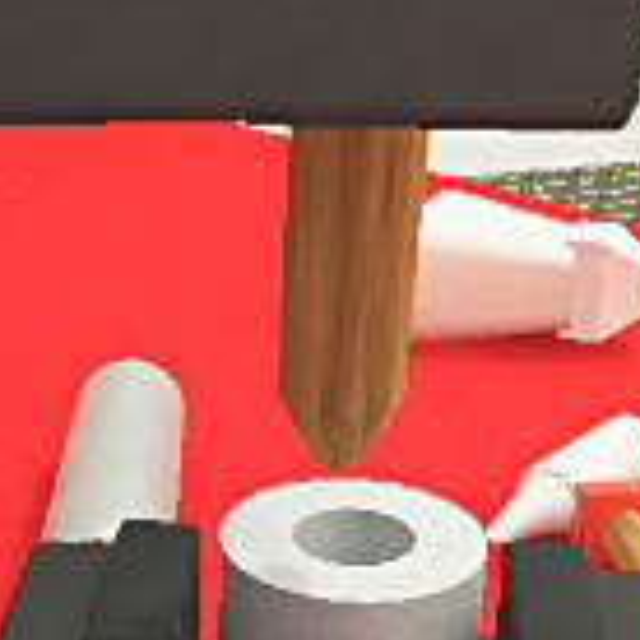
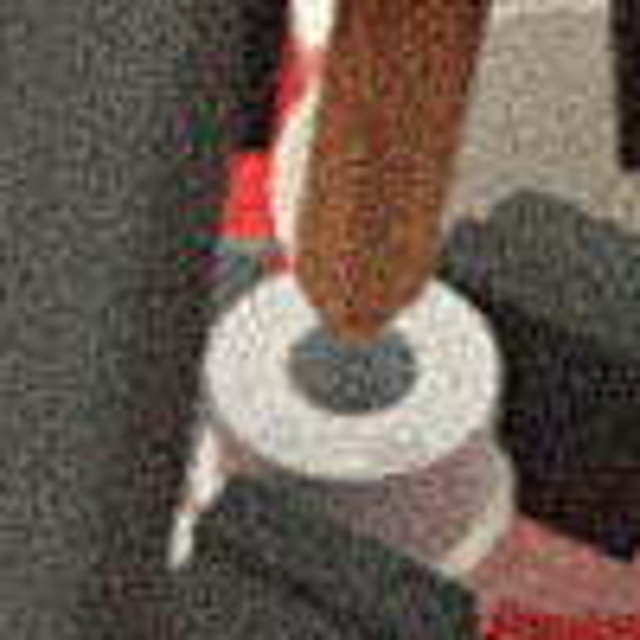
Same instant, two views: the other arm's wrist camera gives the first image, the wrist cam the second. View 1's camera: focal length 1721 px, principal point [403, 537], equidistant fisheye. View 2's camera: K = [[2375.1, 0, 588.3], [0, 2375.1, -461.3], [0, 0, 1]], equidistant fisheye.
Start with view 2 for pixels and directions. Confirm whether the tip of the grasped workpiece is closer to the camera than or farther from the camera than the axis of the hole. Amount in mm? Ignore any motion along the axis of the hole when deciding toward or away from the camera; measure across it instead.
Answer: Closer, 1.9 mm
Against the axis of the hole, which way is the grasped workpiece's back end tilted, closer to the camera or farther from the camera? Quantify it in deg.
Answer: Closer, 3°
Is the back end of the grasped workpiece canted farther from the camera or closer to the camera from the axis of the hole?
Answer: Closer
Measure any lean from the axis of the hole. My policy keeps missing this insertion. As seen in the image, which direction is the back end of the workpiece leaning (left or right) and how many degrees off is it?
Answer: Right, 7 degrees
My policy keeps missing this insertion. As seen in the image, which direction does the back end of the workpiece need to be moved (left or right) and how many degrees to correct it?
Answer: Left, 7 degrees
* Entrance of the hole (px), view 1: [353, 536]
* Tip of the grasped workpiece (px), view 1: [334, 453]
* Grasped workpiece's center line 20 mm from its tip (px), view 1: [354, 197]
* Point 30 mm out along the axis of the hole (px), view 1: [377, 140]
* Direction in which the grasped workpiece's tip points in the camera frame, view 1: [-0.09, 0.82, 0.56]
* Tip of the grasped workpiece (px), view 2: [349, 319]
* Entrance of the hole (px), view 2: [352, 366]
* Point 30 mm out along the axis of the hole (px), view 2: [355, 43]
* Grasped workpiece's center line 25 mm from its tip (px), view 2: [401, 57]
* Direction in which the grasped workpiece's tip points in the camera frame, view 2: [-0.19, 0.84, 0.52]
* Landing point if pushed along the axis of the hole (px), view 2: [349, 387]
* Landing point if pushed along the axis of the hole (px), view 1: [330, 540]
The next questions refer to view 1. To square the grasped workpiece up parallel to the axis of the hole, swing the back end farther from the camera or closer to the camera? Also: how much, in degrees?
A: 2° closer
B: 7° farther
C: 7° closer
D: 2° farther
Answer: B
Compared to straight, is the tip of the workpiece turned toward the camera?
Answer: No
